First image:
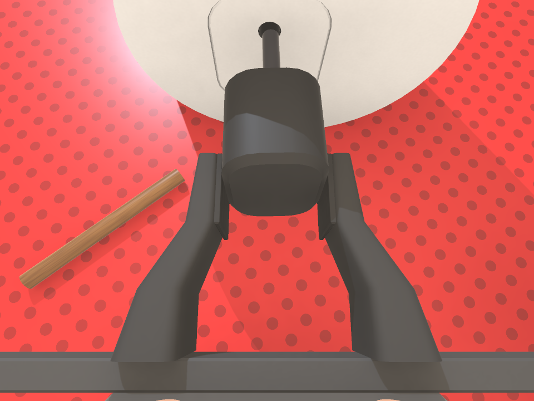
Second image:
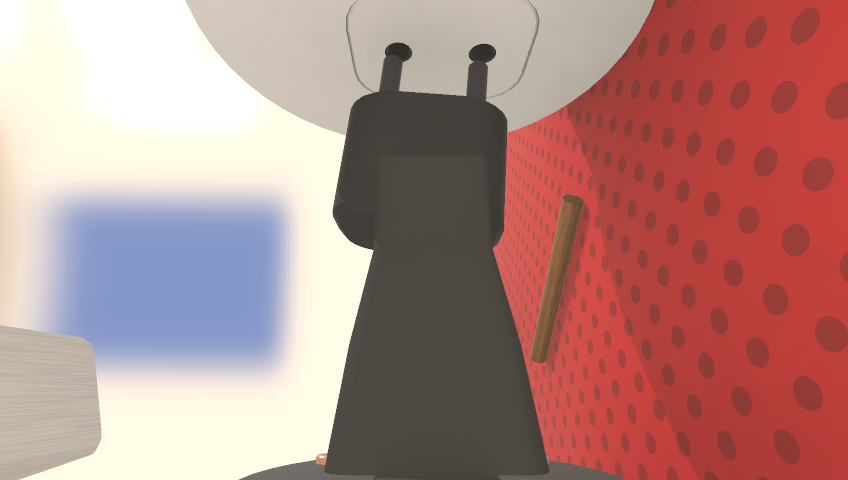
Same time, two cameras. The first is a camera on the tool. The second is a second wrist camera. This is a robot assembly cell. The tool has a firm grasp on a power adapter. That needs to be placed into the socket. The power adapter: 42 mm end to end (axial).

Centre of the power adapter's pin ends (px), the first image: (270, 63)
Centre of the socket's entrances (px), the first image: (268, 57)
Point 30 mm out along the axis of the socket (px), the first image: (268, 148)
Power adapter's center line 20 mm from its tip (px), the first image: (272, 119)
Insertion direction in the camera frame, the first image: [0.00, -0.95, 0.32]
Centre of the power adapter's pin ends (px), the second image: (435, 63)
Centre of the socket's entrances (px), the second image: (440, 53)
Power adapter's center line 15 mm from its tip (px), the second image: (429, 120)
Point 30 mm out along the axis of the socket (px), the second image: (441, 172)
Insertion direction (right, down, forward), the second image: [0.01, -0.95, 0.32]
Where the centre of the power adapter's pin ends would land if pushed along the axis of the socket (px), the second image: (435, 51)
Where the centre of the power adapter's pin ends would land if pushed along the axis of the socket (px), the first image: (270, 54)
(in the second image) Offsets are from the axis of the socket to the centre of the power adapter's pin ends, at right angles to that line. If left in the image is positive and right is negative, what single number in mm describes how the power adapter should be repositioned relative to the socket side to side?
-1.1 mm
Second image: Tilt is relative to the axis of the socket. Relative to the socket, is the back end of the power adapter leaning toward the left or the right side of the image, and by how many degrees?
Toward the left side, 5 degrees
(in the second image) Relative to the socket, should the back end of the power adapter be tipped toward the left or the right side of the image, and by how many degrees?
Toward the right side, 5 degrees
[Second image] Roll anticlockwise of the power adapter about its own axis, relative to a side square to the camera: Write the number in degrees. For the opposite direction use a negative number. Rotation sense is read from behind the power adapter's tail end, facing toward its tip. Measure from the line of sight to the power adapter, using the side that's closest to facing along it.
3
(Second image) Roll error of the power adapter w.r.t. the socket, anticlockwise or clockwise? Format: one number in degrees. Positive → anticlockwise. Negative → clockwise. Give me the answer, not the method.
1
